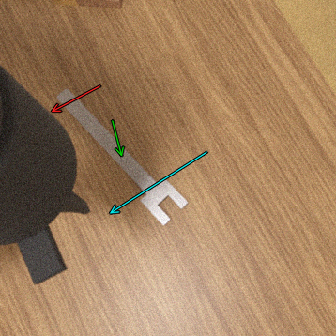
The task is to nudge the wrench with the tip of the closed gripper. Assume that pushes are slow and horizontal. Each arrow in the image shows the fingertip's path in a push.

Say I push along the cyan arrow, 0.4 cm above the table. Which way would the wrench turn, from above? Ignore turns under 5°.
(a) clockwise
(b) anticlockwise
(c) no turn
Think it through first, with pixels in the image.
The push goes from [206, 152] to [110, 212].
In the image, it goes mostly left.
The center of mass is at [122, 157].
The push's line passes below the center of mass.
Pushing left, below the center of mass, turns it clockwise.
Answer: a
